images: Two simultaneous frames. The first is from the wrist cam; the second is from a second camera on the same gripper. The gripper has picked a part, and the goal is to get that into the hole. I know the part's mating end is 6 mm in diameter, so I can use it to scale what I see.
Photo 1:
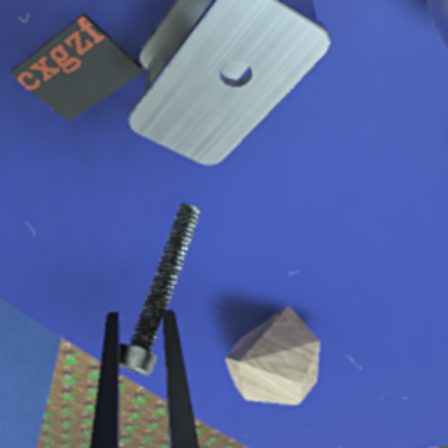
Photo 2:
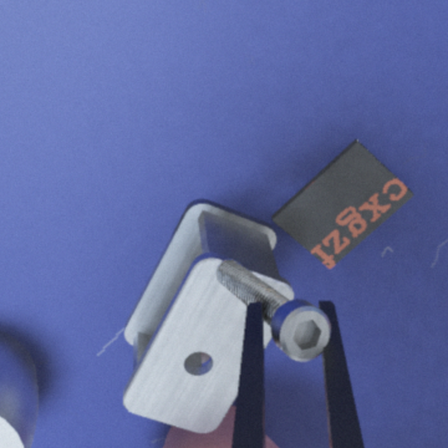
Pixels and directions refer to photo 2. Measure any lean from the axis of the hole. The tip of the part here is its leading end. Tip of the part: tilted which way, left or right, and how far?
14° to the left
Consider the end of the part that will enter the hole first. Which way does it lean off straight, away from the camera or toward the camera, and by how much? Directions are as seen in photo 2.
Away from the camera, 18°
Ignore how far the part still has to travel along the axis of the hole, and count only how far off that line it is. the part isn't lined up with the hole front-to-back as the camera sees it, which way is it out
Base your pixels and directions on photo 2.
forward, toward the camera
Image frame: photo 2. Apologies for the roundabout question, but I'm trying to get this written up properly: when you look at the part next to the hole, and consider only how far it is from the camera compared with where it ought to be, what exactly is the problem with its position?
It's too close to the camera
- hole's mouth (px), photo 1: (235, 74)
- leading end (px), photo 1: (190, 208)
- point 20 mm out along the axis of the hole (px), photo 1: (236, 136)
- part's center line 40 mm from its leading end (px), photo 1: (134, 361)
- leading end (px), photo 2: (228, 272)
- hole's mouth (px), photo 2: (198, 363)
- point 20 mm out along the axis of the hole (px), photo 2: (205, 425)
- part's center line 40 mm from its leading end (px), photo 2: (301, 330)
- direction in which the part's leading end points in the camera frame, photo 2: [-0.29, -0.02, 0.96]
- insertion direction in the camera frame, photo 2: [-0.09, -0.35, 0.93]
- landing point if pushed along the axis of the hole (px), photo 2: (222, 244)
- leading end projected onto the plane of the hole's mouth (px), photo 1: (192, 174)
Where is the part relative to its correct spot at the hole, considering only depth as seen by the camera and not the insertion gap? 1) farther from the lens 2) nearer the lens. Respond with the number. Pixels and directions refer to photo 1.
1
